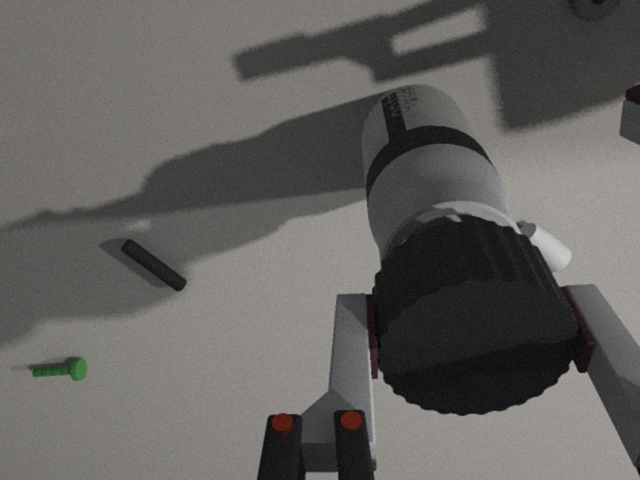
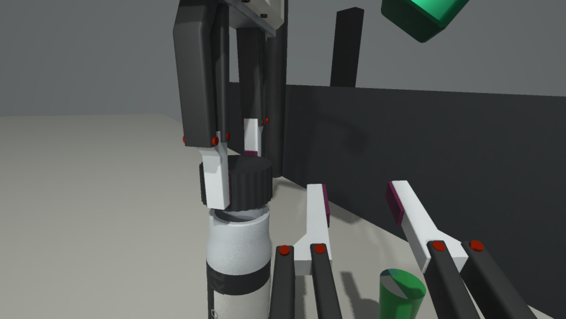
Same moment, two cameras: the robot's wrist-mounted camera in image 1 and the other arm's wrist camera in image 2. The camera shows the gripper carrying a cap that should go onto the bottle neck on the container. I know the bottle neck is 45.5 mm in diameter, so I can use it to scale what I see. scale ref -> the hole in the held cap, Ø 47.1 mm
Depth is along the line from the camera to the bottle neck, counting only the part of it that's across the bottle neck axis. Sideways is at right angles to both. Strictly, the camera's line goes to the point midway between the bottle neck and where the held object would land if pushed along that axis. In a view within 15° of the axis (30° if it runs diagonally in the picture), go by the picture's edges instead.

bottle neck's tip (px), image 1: (452, 264)
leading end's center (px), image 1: (458, 290)
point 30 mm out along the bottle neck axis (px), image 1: (472, 330)
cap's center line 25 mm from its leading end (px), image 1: (475, 353)
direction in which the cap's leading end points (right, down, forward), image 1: [0.03, -0.58, 0.81]
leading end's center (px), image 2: (237, 196)
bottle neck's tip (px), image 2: (239, 210)
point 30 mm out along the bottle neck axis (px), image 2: (239, 172)
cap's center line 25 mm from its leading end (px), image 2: (236, 164)
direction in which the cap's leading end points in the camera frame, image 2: [-0.01, 0.97, 0.25]
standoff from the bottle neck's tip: 11 mm
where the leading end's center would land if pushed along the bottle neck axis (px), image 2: (237, 209)
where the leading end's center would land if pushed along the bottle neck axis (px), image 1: (451, 269)
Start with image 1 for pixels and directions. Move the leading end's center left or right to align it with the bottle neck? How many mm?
right, 1 mm
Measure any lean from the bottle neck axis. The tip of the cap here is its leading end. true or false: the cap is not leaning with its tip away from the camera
true
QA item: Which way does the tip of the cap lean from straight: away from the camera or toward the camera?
The tip leans 2° toward the camera.
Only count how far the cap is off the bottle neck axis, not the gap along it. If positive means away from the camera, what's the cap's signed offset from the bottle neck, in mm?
+2 mm
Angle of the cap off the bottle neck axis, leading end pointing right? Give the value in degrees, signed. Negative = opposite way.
1
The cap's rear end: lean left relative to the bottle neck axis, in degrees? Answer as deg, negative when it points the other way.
1
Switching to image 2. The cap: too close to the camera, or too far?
Too far
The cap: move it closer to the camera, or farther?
Closer
